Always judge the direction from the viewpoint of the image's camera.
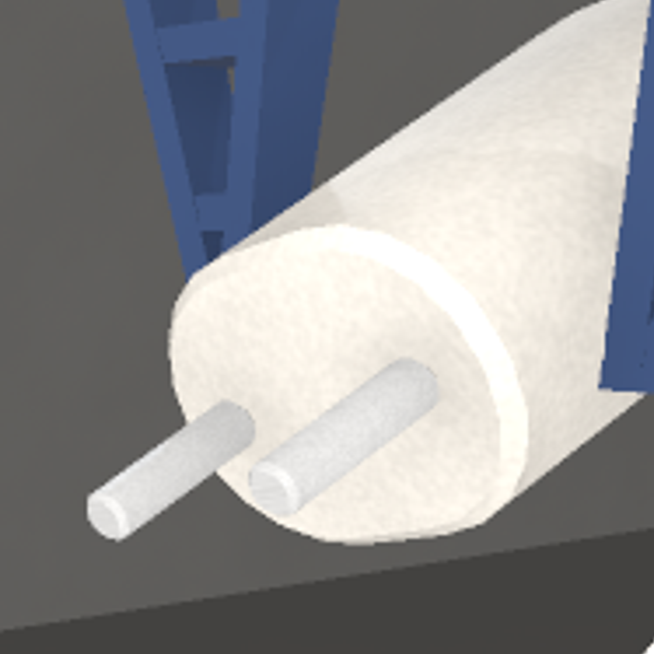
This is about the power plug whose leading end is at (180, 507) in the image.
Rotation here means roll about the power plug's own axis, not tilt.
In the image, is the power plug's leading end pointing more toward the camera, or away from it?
toward
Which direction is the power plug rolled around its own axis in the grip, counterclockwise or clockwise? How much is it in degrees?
counterclockwise, 15 deg
